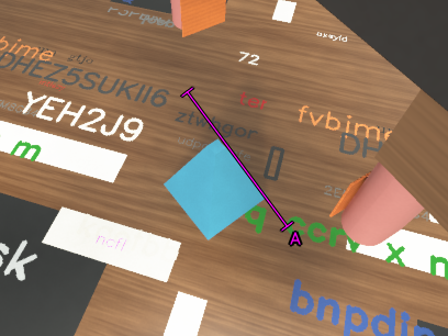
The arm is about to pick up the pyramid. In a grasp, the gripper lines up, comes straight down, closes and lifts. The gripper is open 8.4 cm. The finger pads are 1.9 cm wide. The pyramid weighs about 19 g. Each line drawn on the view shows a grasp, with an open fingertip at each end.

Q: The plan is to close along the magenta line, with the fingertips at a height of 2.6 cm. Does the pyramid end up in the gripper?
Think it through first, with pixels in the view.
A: Open fingertips: [187, 92] and [287, 226]
Way in: clear.
The fingers overlap it by 1.3 cm from their tips.
Width at the pads: 1.6 cm
Once gripped, the pads press on it about 25° from head-on.
Weight: about 19 g
Center of mass: [215, 179], 0.4 cm horizontally from the middle of where it's gripped
The pads can hold that.
Answer: Yes
